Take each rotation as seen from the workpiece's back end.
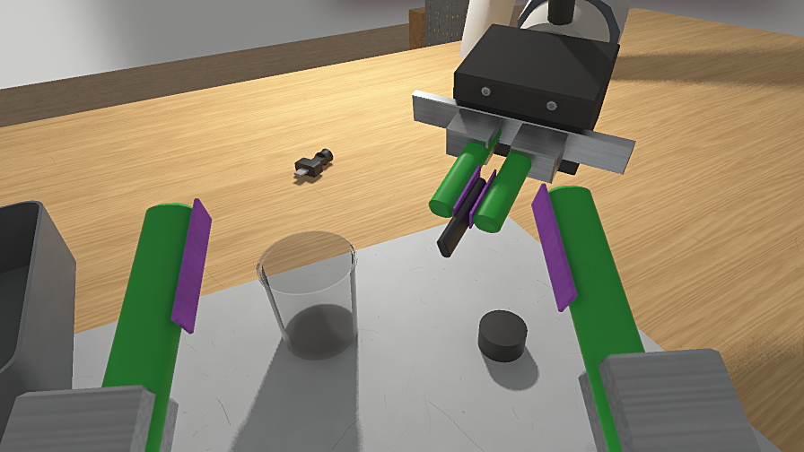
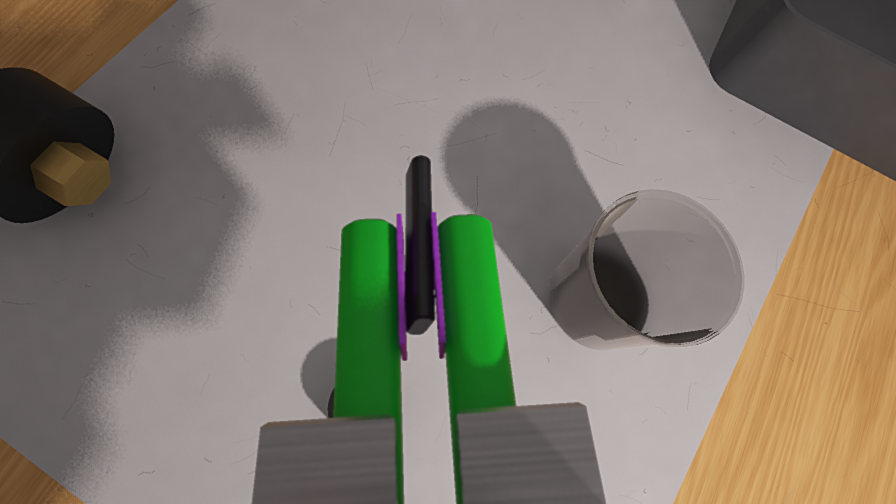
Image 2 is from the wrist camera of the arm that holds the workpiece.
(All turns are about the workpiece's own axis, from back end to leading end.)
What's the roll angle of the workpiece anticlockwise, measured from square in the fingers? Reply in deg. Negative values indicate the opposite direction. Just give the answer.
-16.7
